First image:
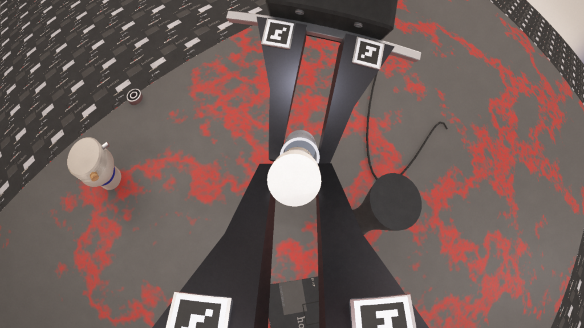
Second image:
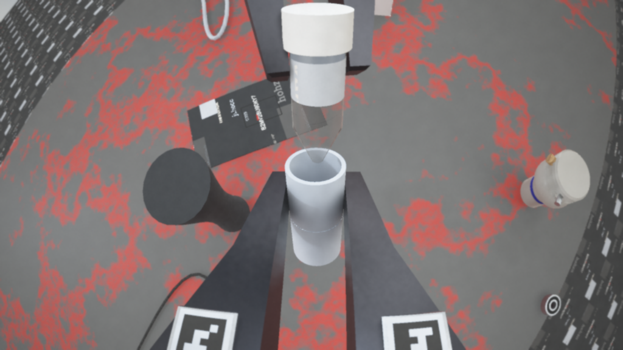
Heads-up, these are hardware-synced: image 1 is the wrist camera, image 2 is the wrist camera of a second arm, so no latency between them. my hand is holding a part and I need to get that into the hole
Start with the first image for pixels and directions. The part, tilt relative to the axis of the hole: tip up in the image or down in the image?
down
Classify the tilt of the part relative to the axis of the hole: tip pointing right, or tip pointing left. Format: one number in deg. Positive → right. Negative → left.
+1
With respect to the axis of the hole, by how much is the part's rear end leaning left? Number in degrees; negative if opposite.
+1
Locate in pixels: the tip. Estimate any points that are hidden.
[298, 158]
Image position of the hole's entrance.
[299, 157]
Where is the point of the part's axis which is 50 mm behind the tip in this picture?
[294, 177]
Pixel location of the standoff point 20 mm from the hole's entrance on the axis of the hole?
[299, 164]
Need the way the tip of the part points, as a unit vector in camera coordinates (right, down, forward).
[0.05, -0.17, 0.98]
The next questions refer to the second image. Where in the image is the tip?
[317, 159]
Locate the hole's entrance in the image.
[315, 164]
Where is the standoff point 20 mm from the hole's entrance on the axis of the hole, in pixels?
[314, 118]
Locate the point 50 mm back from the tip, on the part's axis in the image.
[317, 26]
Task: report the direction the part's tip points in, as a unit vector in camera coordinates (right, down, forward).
[0.01, 0.75, 0.66]
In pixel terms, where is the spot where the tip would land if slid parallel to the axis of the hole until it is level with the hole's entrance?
[317, 164]
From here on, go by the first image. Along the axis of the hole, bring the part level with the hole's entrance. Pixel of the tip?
[298, 158]
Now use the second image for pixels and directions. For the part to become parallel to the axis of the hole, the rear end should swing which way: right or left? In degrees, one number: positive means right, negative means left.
-1
